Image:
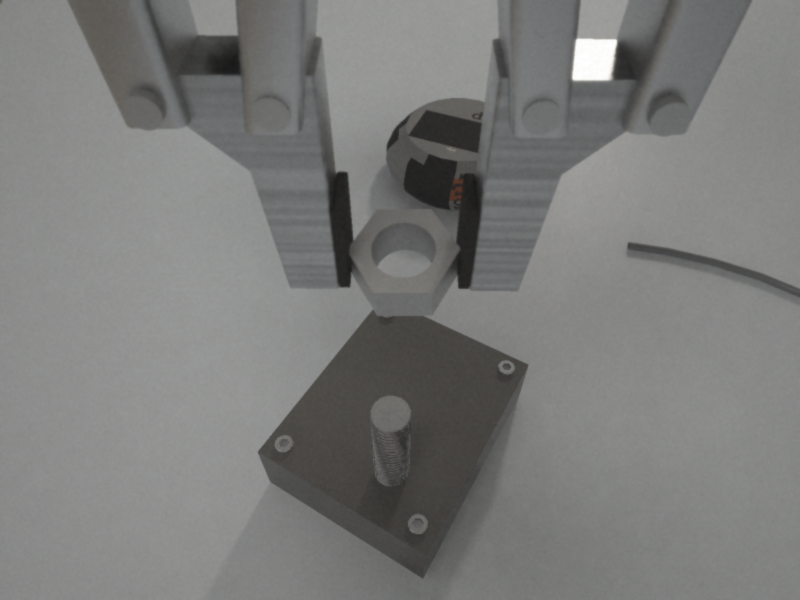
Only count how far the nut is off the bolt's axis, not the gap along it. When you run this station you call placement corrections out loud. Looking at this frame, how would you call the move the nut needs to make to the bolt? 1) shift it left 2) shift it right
1
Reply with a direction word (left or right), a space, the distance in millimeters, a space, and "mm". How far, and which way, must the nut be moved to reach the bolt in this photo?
left 3.0 mm
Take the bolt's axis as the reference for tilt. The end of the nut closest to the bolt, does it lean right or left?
It leans right.
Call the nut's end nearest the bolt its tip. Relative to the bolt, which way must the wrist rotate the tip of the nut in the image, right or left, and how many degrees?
Left, 2.5 degrees
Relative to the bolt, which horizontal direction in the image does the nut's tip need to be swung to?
Left
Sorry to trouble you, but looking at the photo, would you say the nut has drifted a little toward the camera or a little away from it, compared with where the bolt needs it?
away
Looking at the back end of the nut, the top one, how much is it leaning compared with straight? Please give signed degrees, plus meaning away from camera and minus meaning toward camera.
-12.4°
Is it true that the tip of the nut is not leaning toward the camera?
Yes
